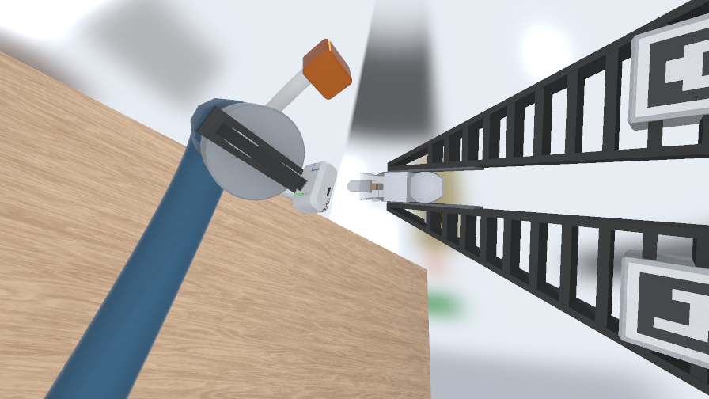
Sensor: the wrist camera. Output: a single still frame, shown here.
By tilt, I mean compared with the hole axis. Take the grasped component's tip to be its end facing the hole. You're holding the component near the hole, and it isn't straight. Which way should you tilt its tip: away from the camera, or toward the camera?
toward
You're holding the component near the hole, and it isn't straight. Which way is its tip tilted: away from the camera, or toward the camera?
away
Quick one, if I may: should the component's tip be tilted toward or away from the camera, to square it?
Toward
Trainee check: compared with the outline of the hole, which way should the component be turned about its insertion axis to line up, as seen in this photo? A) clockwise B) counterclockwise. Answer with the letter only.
A
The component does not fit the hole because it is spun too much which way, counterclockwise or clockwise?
counterclockwise
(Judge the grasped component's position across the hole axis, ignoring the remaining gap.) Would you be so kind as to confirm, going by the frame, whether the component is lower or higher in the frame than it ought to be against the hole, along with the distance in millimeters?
Higher, 1 mm
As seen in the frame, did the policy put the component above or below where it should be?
Above
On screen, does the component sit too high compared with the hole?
Yes
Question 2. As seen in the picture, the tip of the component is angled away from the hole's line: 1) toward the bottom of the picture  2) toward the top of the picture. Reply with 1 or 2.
2
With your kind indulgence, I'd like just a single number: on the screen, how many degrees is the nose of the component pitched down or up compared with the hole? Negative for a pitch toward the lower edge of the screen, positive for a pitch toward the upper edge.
+7°
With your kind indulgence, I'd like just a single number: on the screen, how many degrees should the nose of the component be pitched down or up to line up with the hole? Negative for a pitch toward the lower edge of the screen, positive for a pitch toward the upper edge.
-7°
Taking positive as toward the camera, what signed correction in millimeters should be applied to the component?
-4 mm
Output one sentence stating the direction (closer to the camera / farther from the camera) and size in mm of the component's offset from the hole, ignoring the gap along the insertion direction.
The component is 4 mm closer to the camera.
